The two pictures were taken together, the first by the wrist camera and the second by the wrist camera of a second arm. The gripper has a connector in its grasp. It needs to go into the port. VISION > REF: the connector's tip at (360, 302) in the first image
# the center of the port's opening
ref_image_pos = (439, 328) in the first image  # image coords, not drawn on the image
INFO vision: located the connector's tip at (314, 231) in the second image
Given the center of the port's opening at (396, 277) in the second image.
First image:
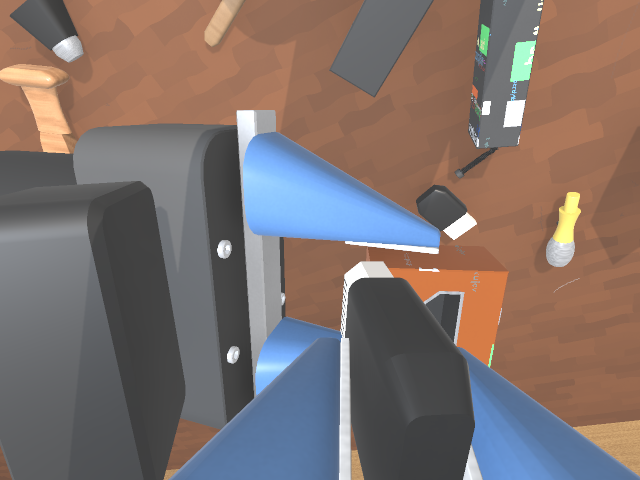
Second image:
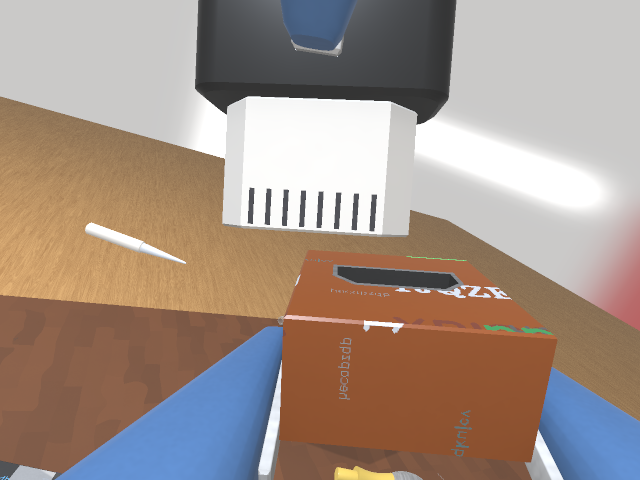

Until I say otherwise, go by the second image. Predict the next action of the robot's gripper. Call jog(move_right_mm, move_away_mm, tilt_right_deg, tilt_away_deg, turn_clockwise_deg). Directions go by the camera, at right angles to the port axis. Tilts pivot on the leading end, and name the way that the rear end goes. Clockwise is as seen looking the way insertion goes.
jog(11.2, 22.1, 1, -9, -2)
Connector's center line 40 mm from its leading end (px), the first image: (429, 465)
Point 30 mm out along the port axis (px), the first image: (478, 420)
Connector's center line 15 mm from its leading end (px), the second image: (322, 88)
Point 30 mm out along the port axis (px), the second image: (417, 87)
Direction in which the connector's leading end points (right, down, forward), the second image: [-0.06, 1.00, 0.06]
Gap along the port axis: 11.4 mm
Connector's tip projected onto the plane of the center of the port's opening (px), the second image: (308, 328)
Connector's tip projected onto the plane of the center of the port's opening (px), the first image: (358, 280)
